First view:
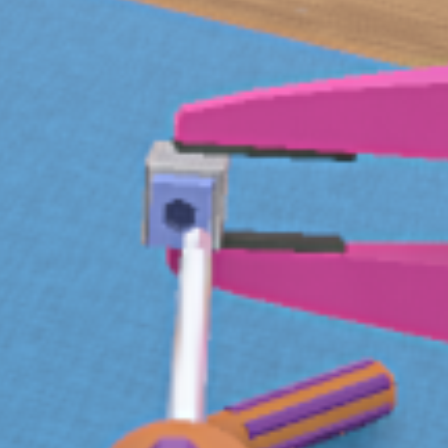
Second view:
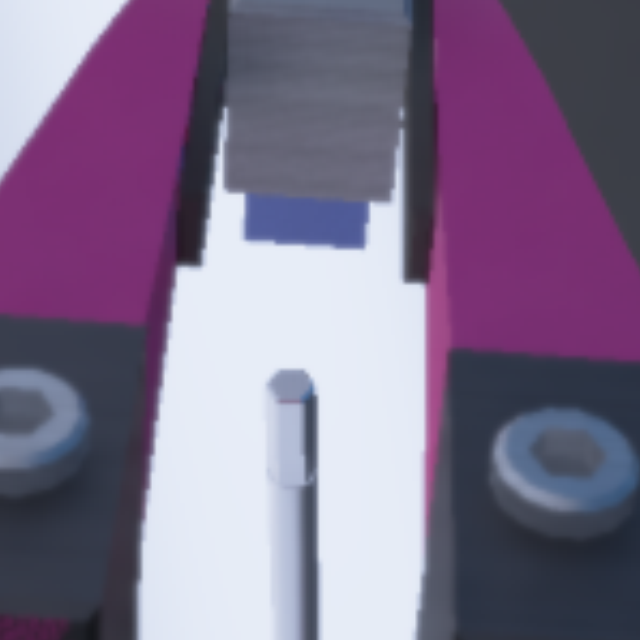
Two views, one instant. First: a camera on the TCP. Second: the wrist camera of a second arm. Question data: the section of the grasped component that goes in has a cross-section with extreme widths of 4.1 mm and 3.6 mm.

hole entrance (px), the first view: [179, 216]
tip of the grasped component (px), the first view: [197, 241]
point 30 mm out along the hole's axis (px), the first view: [162, 265]
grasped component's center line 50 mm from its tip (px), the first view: [188, 370]
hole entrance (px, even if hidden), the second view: [307, 204]
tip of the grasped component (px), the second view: [290, 383]
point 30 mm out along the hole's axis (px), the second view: [289, 454]
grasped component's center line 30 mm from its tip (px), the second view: [295, 620]
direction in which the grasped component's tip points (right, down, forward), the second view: [-0.02, -0.80, -0.60]
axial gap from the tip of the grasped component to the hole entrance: 16 mm
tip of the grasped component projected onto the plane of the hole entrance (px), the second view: [300, 240]
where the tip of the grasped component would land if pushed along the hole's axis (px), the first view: [205, 216]
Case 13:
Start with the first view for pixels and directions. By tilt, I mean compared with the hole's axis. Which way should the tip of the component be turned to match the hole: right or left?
Right
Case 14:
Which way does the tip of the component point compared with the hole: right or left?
Left
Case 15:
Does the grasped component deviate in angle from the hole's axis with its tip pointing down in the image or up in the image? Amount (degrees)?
up, 4°
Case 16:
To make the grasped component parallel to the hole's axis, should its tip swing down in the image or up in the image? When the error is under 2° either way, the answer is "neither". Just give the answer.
down
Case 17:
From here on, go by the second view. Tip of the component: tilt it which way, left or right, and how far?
4° to the right
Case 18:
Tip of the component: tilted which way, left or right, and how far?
4° to the left
